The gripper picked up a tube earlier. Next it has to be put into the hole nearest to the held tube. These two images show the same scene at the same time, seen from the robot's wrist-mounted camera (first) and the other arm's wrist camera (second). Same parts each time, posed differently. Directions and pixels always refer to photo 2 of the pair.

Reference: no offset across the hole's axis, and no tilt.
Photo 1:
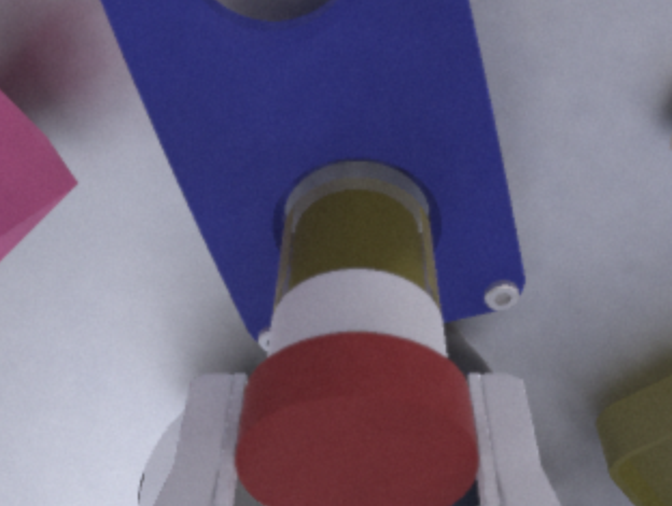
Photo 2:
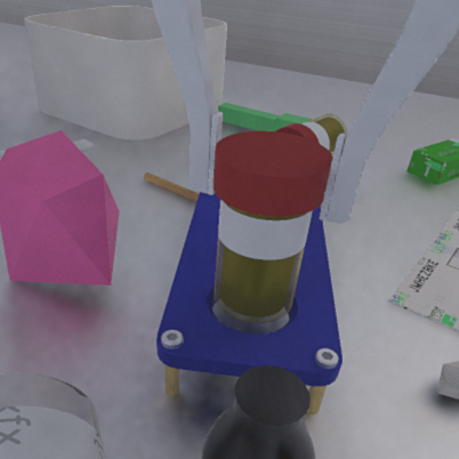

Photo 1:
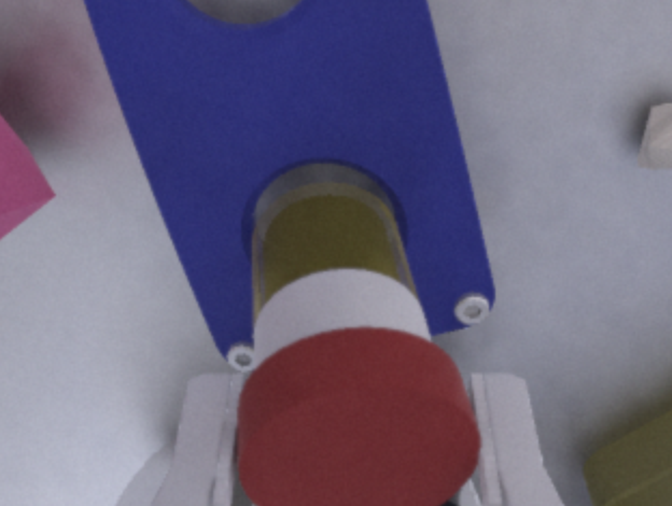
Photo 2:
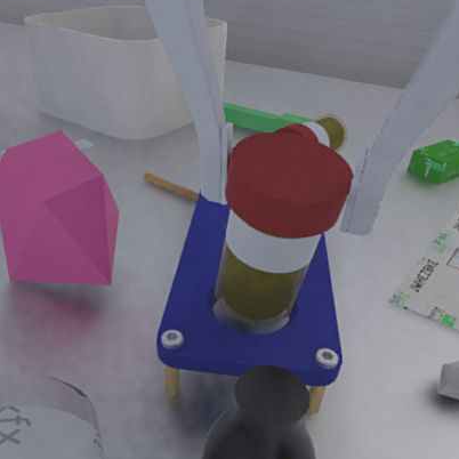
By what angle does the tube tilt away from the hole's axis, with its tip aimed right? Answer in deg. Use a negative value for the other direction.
-5.6
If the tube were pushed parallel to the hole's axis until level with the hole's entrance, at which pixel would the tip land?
(252, 302)

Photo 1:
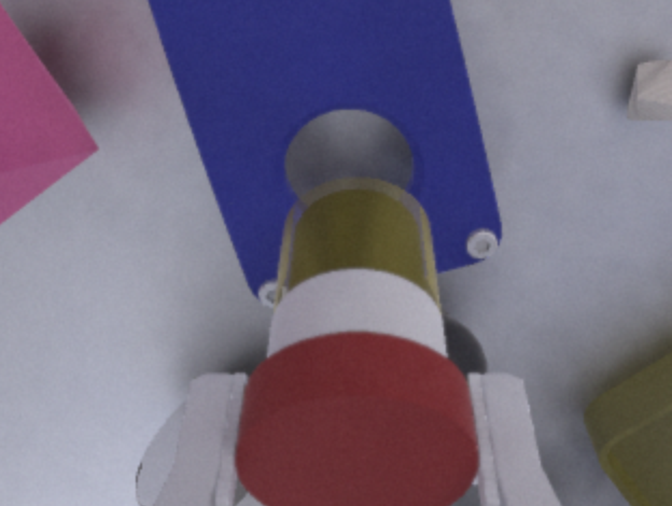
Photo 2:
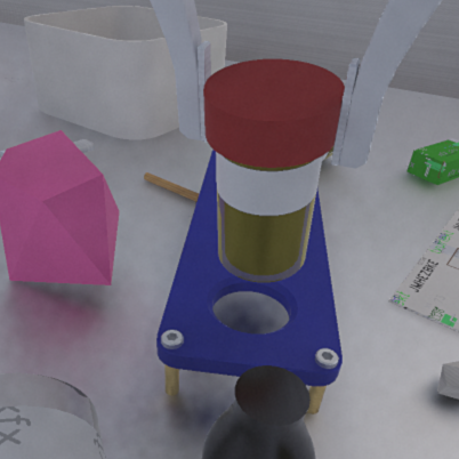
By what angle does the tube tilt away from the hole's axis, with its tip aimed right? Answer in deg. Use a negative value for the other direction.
3.1
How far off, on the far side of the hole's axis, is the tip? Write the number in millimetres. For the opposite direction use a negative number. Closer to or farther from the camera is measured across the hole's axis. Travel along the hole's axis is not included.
-2.7
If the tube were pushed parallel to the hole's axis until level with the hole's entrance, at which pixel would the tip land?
(253, 307)

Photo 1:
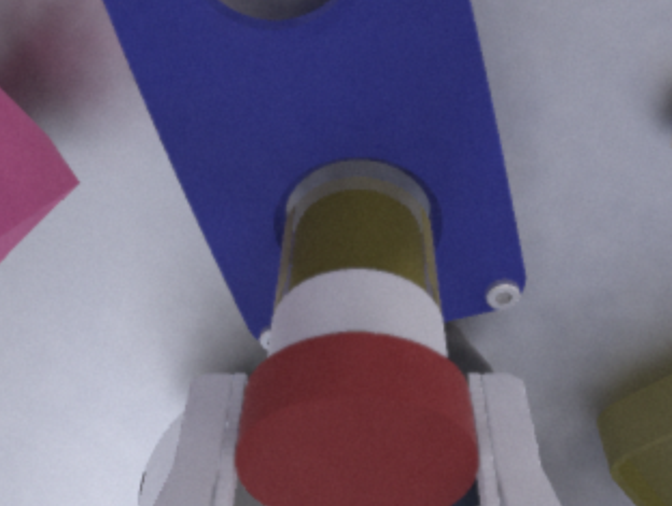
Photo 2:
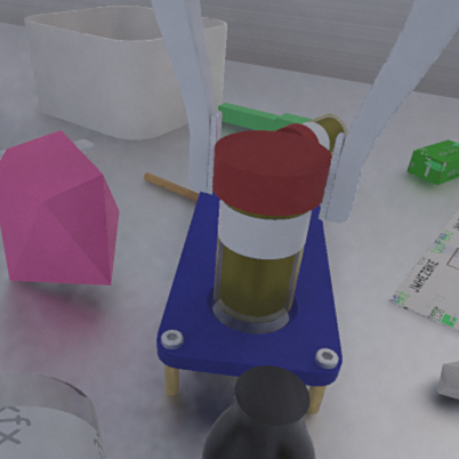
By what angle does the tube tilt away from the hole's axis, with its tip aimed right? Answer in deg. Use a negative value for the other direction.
0.1
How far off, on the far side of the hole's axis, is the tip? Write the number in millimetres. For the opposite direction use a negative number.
0.0
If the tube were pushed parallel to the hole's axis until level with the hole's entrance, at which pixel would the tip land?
(251, 302)

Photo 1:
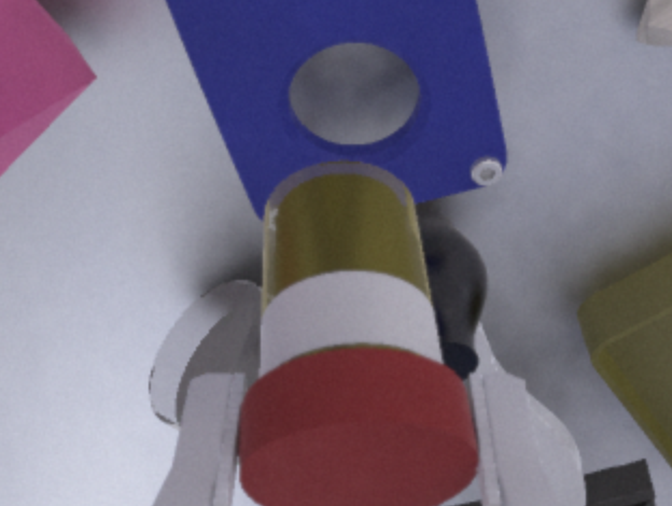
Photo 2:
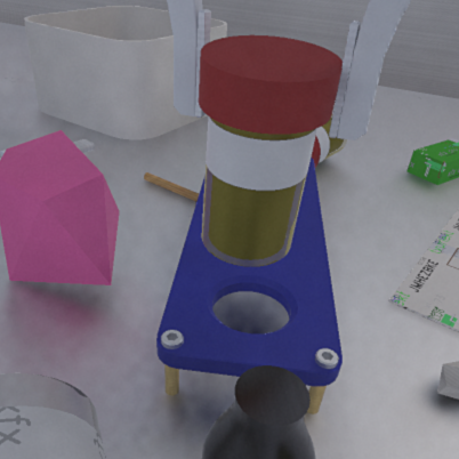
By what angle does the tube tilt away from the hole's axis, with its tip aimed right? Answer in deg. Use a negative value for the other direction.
-1.0
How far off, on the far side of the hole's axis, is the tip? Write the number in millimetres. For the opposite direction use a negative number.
-4.6
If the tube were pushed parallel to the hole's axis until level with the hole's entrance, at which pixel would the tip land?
(237, 308)
